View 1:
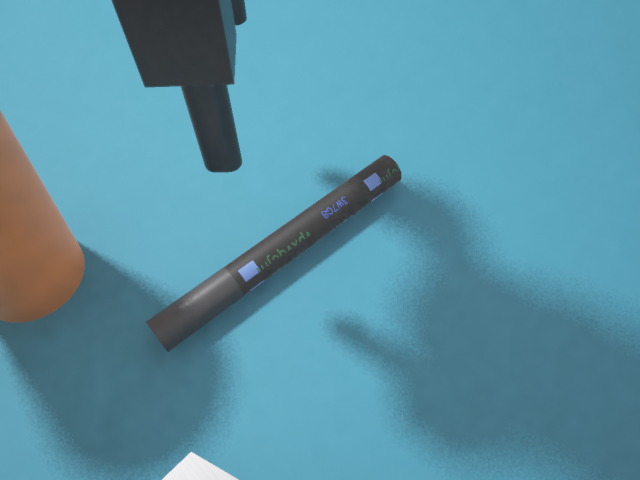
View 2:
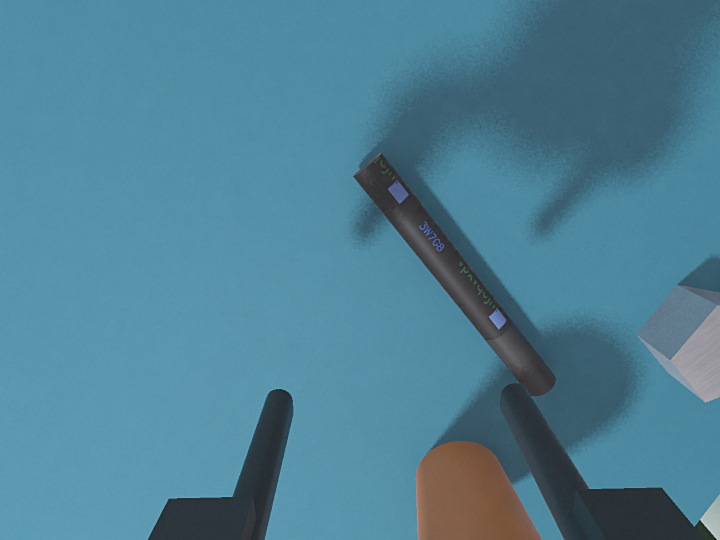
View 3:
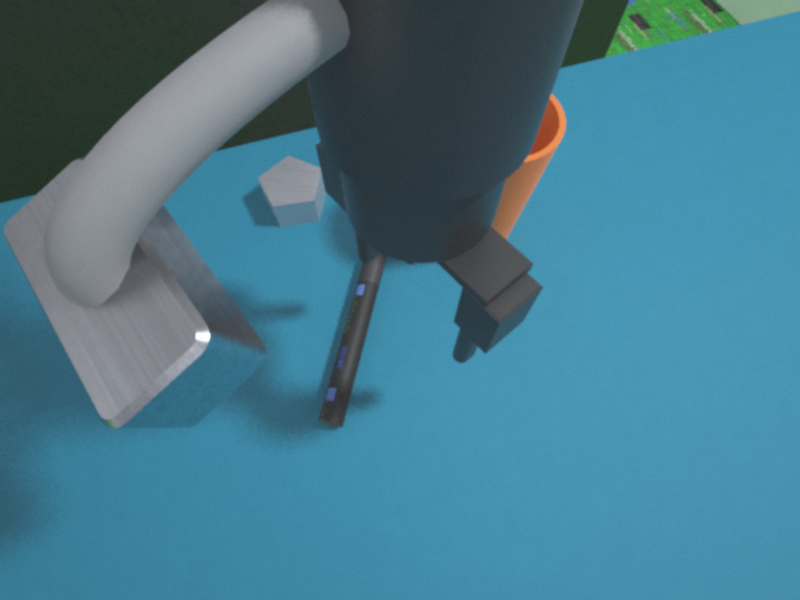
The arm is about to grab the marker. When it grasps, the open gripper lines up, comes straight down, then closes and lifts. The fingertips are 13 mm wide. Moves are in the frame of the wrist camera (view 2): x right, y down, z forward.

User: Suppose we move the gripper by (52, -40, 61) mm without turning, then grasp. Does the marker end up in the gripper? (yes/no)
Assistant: yes

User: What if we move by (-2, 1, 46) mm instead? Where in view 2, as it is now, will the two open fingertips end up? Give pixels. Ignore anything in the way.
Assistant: (304, 375) and (462, 371)

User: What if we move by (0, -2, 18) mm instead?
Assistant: (300, 384) and (484, 380)

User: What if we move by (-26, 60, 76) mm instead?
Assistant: (265, 475) and (401, 471)

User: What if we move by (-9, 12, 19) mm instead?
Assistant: (276, 419) and (459, 415)
